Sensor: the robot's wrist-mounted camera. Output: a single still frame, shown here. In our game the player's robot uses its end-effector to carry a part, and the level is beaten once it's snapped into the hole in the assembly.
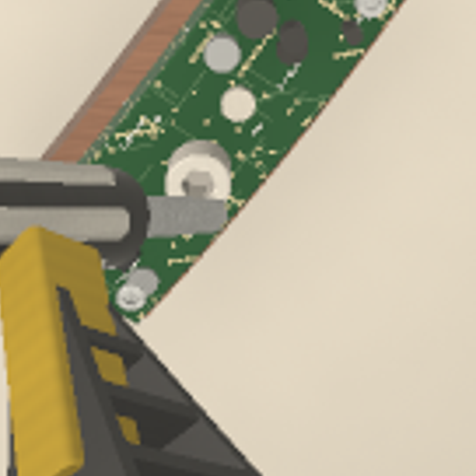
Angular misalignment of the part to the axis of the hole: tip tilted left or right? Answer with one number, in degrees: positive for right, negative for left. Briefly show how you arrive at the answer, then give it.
Tip at (213, 214)
50 mm back along its center line: (50, 218)
If it were straight, that would be at (207, 376)
The difference has a component of 167.2 px left
At about 8.06 px/mm, that's 167.2 / 8.06 = 20.7 mm
Its rear end leans asin(20.7 / 50) = 24° that way, so its tip points right
So: 24
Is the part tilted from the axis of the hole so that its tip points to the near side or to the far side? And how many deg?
23° to the far side
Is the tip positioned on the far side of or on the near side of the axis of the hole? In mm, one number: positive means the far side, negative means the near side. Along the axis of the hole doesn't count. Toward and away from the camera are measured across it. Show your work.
Tip at (213, 214), hole at (198, 186)
Gap along the axis ≈ 21.4 mm
Pushed straight in, it lands at (213, 167)
Its miss has a component of 18.9 px to the near side
Scale that way ≈ 4.91 px/mm
Offset = 18.9 / 4.91 = 3.8 mm
So: -3.8
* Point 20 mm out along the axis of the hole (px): (196, 231)
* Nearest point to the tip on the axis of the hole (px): (196, 234)
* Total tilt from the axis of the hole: 33°
